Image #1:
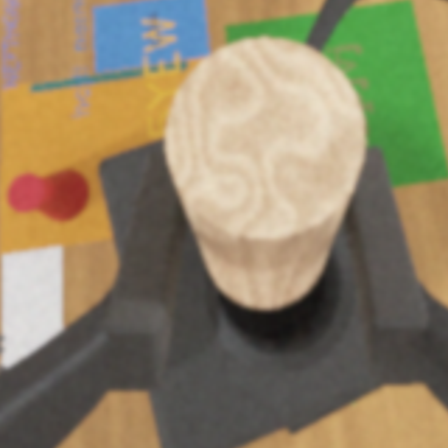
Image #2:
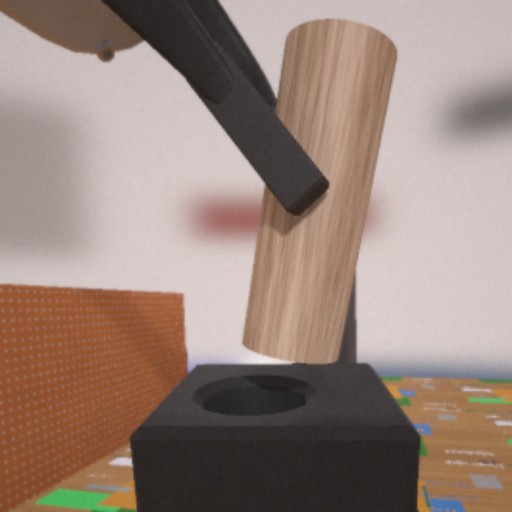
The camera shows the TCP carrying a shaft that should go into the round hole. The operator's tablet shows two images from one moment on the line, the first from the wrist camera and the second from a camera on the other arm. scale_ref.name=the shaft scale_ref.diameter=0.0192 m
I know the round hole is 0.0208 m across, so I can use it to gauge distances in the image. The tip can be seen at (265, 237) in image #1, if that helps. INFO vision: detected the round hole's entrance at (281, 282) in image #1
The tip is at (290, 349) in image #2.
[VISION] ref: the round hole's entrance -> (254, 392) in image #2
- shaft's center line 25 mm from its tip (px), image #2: (312, 219)
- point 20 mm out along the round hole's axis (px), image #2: (251, 292)
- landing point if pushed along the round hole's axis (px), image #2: (290, 390)
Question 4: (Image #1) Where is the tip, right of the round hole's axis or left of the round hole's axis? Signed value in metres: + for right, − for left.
-0.0031
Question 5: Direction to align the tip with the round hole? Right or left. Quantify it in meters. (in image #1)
right, 0.0031 m
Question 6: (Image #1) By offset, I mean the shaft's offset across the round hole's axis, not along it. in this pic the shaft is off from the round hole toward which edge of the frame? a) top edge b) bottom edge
a
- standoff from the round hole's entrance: 0.0086 m
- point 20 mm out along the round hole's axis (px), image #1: (292, 289)
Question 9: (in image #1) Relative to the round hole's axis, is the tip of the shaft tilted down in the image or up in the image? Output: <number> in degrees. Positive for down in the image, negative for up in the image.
10
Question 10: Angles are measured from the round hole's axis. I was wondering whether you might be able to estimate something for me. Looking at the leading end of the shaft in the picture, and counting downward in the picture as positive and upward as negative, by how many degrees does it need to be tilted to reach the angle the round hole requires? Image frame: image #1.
-10°
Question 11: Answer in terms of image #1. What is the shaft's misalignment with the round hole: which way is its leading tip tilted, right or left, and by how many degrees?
Right, 4 degrees
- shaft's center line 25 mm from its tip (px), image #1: (265, 198)
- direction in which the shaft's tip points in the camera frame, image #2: [-0.16, 0.97, 0.20]
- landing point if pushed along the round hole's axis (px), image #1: (262, 237)
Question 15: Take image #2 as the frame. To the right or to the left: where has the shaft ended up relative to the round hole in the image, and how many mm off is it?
To the right, 7.3 mm
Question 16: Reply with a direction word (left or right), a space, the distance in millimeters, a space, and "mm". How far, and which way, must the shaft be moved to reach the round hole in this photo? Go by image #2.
left 7.3 mm
